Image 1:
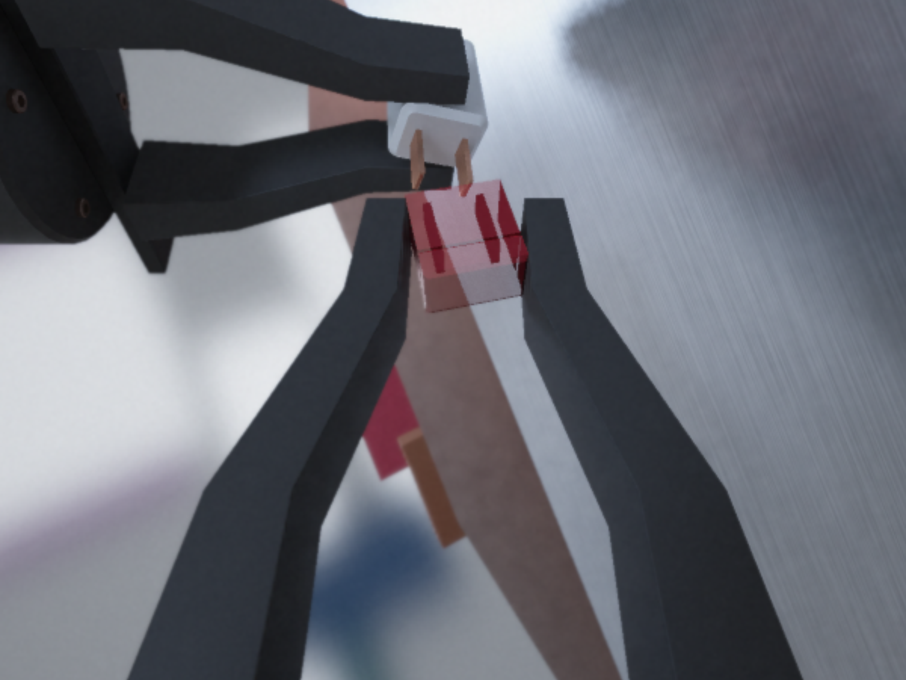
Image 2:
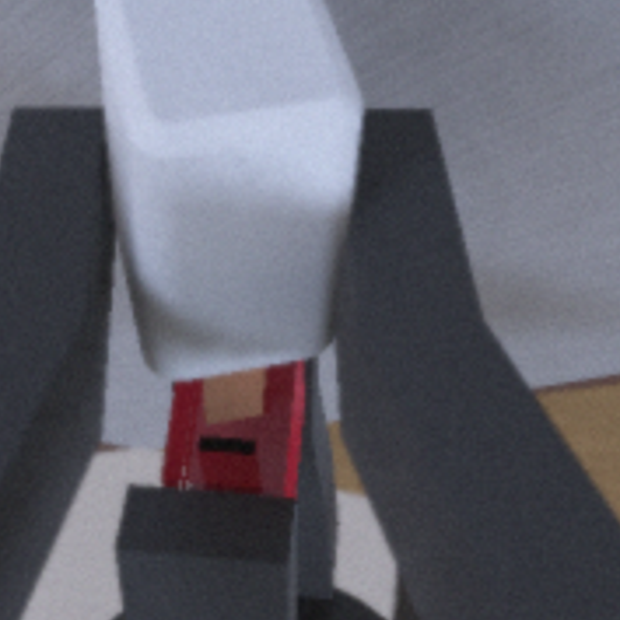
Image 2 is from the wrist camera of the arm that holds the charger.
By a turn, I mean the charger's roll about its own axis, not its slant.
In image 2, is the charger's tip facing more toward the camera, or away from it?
away
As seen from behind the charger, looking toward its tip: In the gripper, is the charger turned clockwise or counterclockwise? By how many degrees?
12° counterclockwise
